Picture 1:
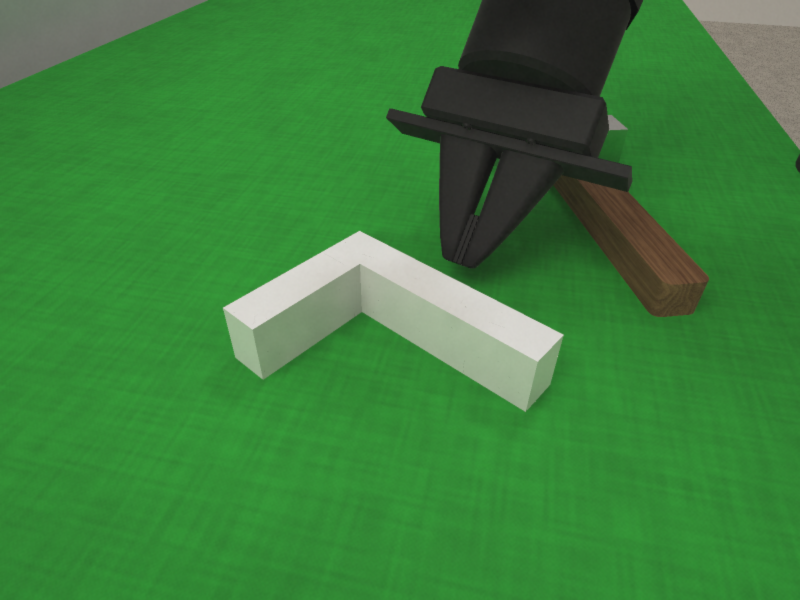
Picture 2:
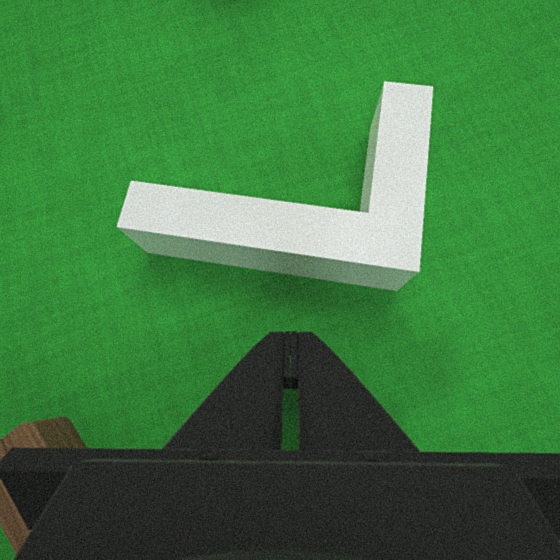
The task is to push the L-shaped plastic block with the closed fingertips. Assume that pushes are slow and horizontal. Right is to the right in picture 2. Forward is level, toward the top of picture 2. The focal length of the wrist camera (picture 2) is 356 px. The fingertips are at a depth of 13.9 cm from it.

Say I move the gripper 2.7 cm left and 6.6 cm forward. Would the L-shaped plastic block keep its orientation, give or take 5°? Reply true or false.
false
